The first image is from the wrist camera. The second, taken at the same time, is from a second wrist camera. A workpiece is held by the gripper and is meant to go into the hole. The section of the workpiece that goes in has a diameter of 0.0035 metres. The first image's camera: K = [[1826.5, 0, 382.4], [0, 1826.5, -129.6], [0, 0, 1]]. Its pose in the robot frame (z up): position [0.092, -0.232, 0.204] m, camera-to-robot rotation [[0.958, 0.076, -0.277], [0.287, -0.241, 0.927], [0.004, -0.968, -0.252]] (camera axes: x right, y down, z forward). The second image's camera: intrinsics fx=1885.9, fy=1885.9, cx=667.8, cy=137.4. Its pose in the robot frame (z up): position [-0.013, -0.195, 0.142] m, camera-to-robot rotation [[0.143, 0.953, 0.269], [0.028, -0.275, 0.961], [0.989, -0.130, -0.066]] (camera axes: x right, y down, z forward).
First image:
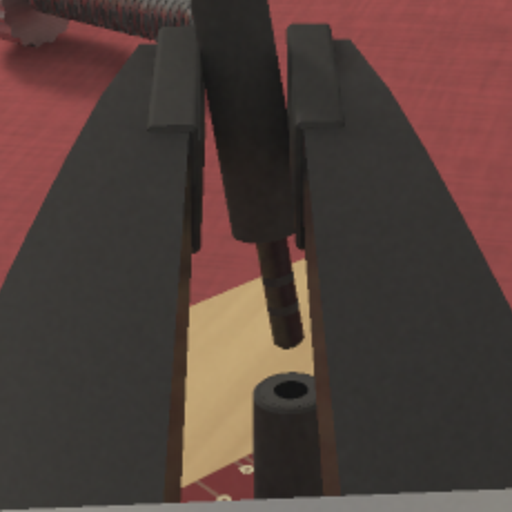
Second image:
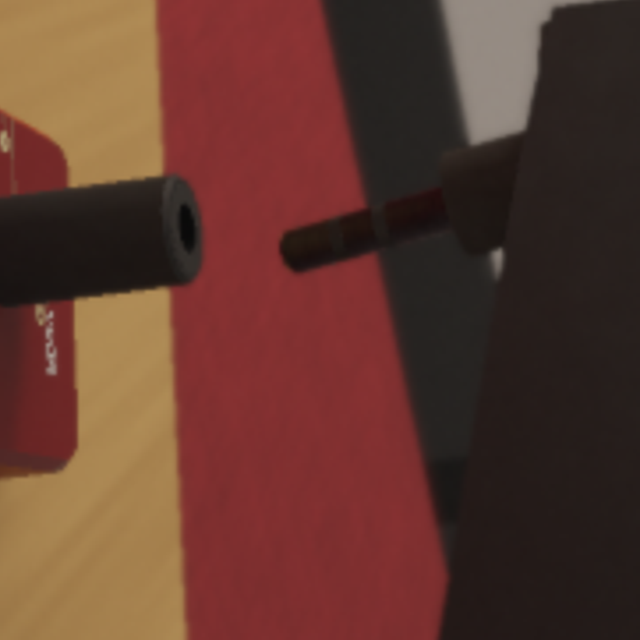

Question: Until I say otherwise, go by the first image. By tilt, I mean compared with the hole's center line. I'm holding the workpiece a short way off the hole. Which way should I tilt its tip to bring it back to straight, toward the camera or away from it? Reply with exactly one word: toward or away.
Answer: away
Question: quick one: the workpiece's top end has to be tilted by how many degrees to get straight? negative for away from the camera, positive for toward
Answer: +2°
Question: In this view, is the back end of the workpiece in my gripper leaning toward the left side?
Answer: Yes
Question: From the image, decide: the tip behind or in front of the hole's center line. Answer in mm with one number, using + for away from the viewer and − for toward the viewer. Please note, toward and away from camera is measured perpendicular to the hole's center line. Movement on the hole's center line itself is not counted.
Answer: -5.1
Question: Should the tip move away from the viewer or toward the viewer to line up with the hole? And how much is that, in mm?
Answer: 5.1 mm away
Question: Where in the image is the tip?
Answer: (289, 343)
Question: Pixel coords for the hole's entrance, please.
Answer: (290, 390)
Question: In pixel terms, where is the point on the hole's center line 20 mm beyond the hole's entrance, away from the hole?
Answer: (289, 229)
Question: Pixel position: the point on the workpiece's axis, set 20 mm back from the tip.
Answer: (259, 175)
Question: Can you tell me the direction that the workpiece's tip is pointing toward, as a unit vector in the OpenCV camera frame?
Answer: [0.15, 0.96, 0.22]
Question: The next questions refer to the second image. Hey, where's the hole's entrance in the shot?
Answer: (186, 228)
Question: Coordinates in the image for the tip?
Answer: (285, 254)
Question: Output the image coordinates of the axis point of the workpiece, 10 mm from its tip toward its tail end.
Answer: (408, 219)
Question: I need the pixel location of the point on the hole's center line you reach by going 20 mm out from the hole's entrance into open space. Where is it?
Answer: (436, 195)
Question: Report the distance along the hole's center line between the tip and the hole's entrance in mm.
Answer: 8.7 mm
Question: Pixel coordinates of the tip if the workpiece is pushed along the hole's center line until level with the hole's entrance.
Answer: (174, 268)
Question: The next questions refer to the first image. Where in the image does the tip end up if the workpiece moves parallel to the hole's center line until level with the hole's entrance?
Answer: (290, 414)
